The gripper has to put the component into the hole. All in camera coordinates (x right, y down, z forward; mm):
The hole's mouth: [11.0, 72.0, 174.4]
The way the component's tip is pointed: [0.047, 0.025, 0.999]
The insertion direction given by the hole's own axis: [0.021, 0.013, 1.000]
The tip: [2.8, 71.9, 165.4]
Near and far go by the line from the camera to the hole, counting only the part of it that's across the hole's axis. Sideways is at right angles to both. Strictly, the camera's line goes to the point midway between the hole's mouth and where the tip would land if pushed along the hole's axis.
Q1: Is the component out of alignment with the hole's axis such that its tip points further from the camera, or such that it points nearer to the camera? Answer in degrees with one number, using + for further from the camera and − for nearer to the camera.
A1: 0.8
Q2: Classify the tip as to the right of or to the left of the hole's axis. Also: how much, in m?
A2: Left, 0.008 m
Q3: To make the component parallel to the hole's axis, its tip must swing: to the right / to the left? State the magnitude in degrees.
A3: Left, 1.4 degrees
